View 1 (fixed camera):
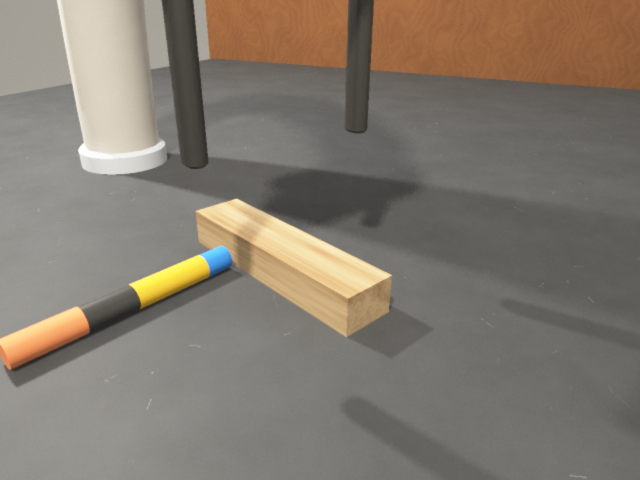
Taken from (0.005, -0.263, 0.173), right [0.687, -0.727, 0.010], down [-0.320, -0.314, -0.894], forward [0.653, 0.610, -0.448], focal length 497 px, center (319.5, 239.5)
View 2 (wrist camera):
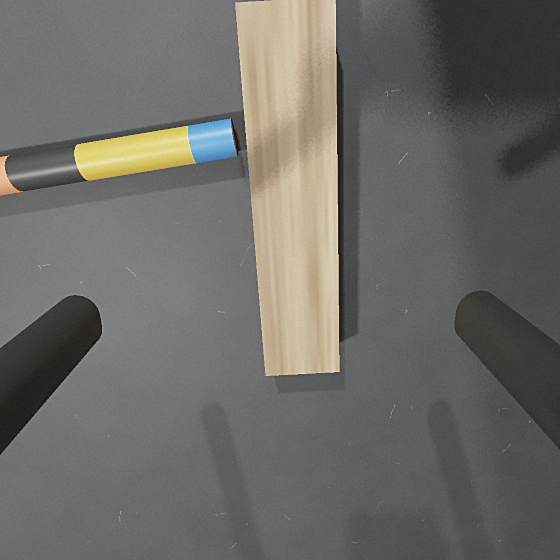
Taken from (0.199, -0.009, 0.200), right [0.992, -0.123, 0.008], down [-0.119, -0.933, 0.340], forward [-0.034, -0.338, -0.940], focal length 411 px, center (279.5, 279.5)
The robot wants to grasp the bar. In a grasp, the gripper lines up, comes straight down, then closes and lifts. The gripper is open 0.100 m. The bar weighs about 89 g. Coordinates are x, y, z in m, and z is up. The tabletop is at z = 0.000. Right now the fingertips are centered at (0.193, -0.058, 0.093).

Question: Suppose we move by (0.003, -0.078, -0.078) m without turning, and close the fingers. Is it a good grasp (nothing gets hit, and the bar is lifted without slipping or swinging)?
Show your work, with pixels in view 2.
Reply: Open fingertips: (207, 387) and (396, 385)
Their height above the table: 0.015 m
Way in: clear.
Between the pads: nothing. They close 0.006 m to the side of it.
Answer: No.
